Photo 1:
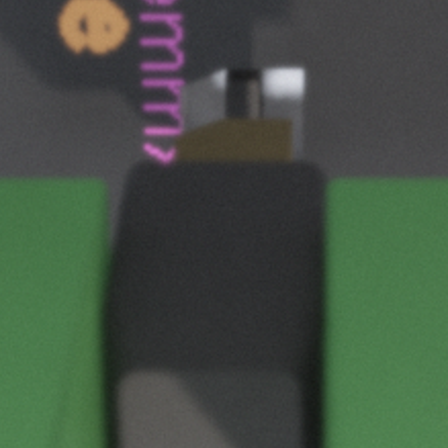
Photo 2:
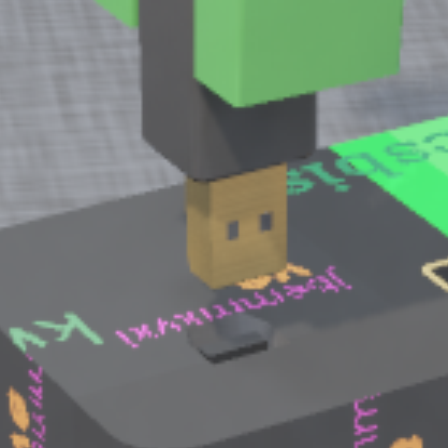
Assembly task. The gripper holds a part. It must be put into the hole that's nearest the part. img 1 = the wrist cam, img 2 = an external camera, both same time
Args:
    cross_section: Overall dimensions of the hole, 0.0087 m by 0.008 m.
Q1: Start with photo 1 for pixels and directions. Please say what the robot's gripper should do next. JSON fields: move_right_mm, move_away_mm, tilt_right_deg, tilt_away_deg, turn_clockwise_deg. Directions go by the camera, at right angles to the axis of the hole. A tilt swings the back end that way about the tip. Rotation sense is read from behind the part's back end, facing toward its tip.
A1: {"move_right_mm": 0.2, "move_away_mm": 0.1, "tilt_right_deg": 0, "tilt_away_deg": 0, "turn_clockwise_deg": 0}
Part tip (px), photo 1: (234, 175)
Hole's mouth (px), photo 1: (241, 130)
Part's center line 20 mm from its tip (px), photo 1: (222, 323)
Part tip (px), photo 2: (231, 266)
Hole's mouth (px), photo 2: (232, 336)
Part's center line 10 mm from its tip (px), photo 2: (229, 168)
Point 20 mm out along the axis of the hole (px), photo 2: (229, 142)
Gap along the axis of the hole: 7.3 mm
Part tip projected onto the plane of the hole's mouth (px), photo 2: (232, 335)
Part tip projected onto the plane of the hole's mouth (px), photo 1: (238, 129)

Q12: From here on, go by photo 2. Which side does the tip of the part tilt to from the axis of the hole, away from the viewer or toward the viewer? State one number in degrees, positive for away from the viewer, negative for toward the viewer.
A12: 0
